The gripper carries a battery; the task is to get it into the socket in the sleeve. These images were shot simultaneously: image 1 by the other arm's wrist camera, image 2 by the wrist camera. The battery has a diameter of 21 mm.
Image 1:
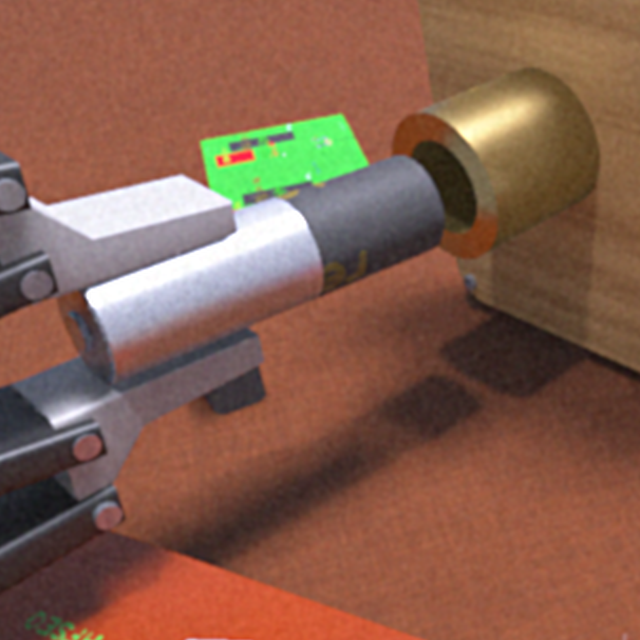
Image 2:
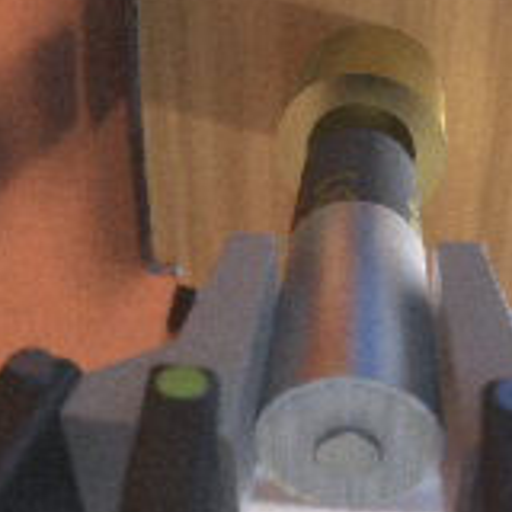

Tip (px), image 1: [414, 203]
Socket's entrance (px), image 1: [442, 187]
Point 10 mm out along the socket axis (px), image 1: [406, 204]
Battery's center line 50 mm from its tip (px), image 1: [191, 288]
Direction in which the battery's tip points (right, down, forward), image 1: [0.70, -0.36, 0.62]
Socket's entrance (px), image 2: [360, 153]
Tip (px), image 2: [358, 179]
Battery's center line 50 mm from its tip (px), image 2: [351, 342]
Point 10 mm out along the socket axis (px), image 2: [356, 177]
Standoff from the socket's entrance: 9 mm
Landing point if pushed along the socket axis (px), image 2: [361, 158]
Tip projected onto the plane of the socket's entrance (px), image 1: [445, 187]
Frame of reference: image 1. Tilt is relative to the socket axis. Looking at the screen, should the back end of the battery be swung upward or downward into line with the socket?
downward
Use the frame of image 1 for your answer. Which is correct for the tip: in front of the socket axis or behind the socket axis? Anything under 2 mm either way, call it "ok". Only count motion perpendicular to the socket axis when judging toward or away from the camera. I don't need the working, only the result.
ok
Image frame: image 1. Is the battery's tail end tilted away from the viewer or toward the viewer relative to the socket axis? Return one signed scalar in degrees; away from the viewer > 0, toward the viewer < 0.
+1
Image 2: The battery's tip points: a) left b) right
a
